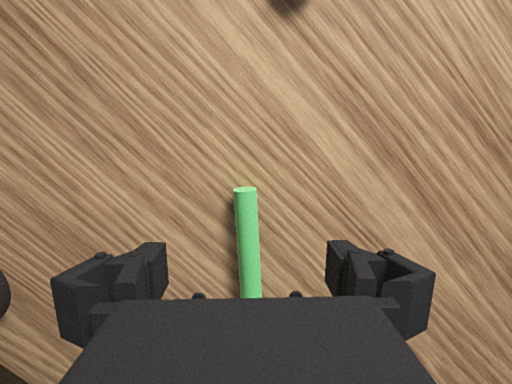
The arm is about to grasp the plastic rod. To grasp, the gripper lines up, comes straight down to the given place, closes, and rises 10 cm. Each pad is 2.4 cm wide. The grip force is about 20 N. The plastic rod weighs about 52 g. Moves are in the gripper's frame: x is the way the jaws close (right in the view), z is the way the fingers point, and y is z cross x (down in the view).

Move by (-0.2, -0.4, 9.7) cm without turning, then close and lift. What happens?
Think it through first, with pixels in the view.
Open fingertips: (196, 205) and (292, 204)
Their height above the table: 2.7 cm
Way in: clear.
Between the pads: nothing. They close 0.5 cm short of it.
Answer: The fingers miss it, and close on air.
